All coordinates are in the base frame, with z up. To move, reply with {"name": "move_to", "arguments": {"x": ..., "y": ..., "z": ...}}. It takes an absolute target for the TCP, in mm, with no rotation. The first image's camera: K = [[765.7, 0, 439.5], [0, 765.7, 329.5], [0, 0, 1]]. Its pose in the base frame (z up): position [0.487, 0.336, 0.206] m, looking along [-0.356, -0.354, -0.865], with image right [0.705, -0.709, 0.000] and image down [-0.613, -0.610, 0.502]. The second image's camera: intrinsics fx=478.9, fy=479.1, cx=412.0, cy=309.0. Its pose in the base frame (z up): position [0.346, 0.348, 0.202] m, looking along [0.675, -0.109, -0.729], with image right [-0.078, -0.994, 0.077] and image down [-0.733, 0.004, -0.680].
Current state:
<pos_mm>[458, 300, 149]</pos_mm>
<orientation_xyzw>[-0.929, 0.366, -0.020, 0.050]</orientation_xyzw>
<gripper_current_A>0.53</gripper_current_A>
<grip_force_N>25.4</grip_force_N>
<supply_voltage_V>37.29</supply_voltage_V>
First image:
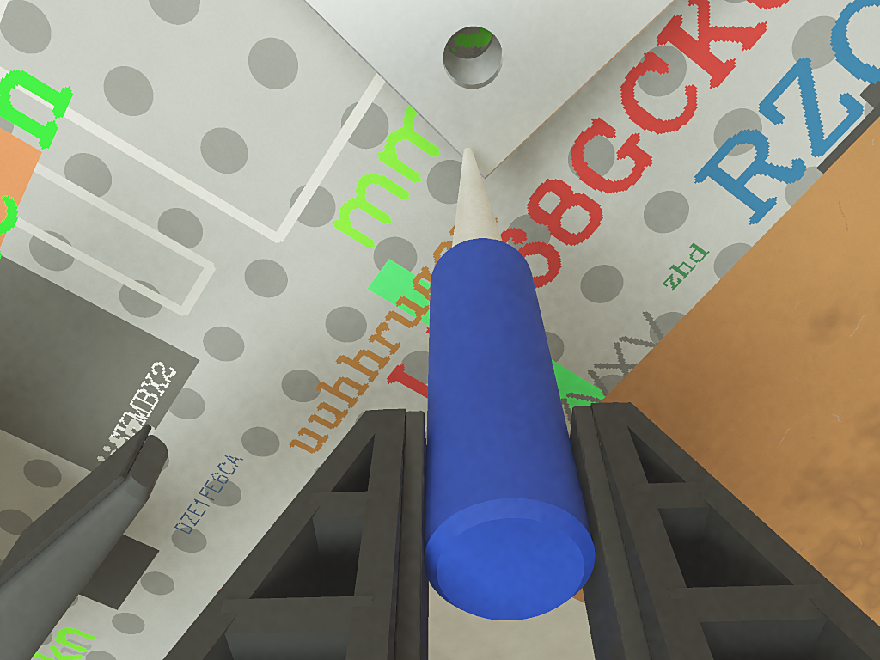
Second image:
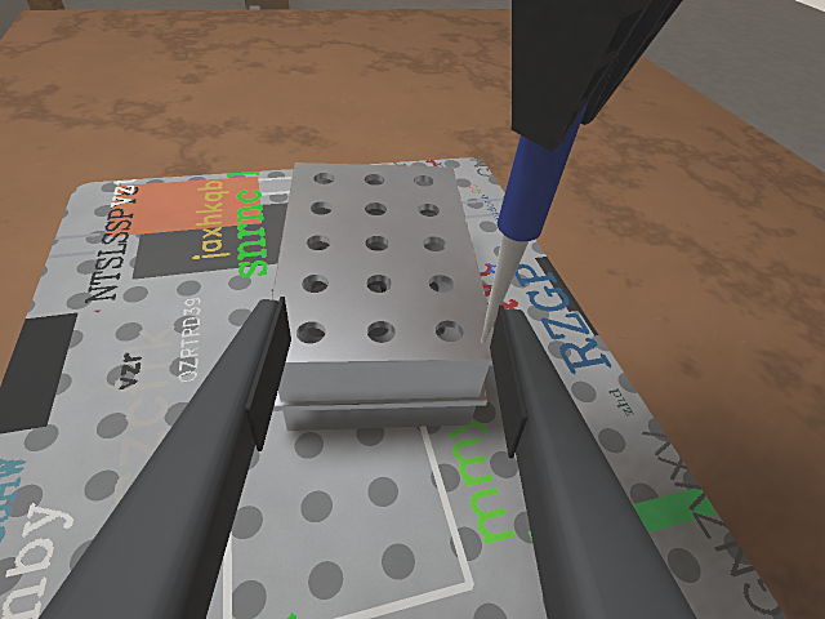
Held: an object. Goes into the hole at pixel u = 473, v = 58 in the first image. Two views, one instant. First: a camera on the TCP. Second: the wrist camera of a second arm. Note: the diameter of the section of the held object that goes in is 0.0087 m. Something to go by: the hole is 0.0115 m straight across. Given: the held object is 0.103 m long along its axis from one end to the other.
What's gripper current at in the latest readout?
0.53 A

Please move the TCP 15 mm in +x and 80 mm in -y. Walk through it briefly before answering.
Now at [458, 300, 149]
Move by [15, -80, 0]
x: 458 + 15 = 473
y: 300 - 80 = 220
z: 149 + 0 = 149
=> {"name": "move_to", "arguments": {"x": 473, "y": 220, "z": 149}}
